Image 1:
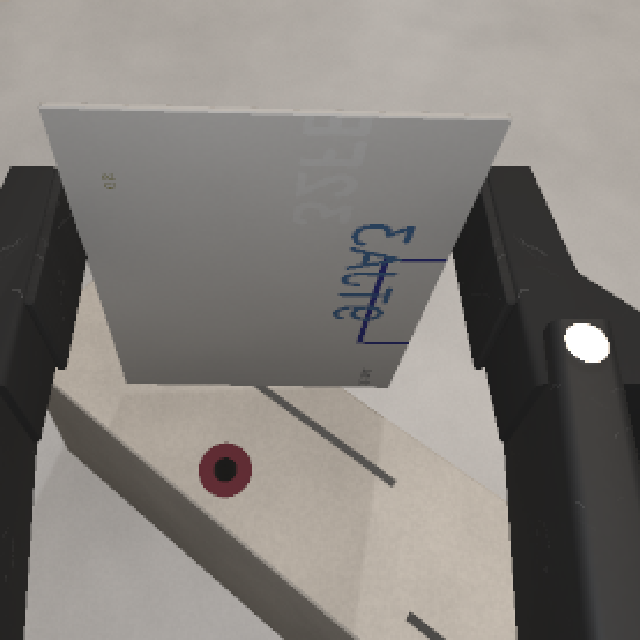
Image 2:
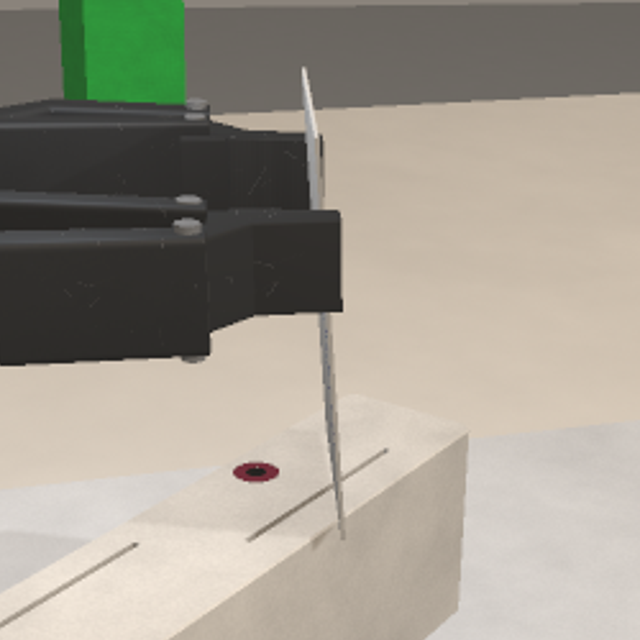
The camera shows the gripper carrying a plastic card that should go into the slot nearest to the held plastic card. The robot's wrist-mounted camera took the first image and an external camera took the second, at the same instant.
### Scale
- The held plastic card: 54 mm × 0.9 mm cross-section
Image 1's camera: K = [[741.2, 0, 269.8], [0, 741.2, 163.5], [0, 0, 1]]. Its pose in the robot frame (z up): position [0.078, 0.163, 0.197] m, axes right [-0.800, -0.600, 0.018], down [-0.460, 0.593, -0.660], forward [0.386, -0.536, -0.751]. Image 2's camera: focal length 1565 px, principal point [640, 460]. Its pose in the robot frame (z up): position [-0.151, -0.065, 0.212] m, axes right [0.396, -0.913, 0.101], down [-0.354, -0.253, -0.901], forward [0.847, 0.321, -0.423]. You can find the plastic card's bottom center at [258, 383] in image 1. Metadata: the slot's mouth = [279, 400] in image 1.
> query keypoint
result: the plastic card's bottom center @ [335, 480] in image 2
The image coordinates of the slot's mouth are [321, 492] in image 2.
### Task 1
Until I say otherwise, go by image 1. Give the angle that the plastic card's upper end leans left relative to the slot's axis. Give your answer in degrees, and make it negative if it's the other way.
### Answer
-1

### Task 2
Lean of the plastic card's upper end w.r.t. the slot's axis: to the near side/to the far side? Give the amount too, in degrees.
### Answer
4° to the near side

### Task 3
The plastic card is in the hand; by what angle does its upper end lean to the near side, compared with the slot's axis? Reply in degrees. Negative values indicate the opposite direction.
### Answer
4

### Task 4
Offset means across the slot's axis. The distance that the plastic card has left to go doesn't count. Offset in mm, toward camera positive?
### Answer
-3 mm

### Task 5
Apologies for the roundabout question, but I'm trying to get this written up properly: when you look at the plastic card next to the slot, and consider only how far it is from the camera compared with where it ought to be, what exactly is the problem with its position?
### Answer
It's too far from the camera

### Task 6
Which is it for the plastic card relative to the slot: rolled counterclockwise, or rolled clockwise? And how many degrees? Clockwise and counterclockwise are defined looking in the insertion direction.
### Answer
37° counterclockwise

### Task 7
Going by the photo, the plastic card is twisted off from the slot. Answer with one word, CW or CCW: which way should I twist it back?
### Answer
CW
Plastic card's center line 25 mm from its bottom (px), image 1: [261, 333]
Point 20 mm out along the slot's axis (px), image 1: [282, 354]
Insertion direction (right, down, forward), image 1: [-0.02, 0.66, 0.75]
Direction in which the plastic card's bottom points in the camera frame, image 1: [-0.04, 0.60, 0.80]
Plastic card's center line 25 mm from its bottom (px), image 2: [328, 378]
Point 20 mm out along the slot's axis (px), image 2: [323, 409]
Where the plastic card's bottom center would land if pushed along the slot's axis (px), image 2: [335, 483]
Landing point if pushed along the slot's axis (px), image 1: [258, 385]

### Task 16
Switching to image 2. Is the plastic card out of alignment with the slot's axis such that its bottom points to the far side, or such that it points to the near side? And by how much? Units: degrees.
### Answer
1° to the far side
